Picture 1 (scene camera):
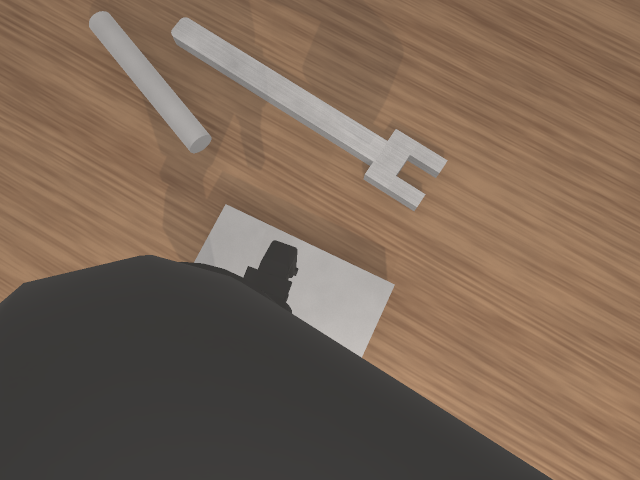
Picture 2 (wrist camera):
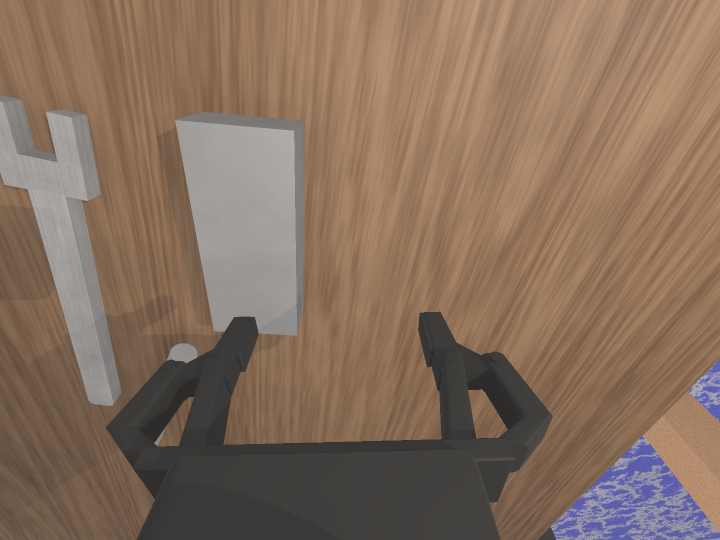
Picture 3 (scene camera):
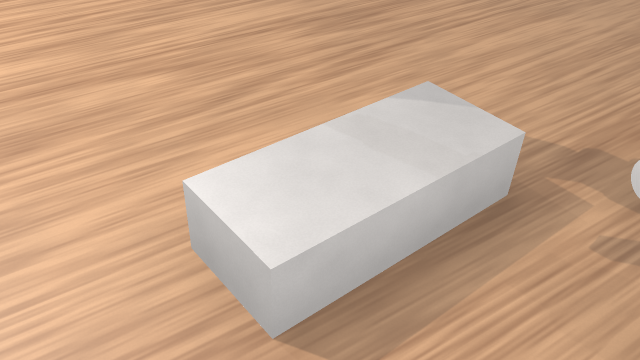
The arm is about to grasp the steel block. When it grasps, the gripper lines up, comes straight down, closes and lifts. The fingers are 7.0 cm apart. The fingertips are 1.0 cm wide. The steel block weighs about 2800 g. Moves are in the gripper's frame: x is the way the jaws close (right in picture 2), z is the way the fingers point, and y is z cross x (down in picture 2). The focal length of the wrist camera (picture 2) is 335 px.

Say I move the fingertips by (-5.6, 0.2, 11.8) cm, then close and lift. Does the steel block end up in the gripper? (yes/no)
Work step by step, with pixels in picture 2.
Open fingertips: (221, 223) and (316, 221)
Their height above the table: 0.3 cm
Way in: a finger hits the steel block at (203, 252).
Answer: no

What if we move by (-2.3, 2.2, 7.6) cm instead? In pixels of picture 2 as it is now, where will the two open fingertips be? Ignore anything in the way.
(257, 276) and (363, 273)

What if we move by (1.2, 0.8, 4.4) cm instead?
(300, 282) and (425, 279)

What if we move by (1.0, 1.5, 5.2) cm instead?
(301, 286) and (419, 283)

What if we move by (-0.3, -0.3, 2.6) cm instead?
(262, 286) and (404, 282)

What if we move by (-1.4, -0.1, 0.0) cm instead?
(224, 324) and (386, 320)

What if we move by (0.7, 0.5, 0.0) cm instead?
(276, 334) and (434, 330)

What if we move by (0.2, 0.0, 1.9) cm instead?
(271, 299) and (416, 295)
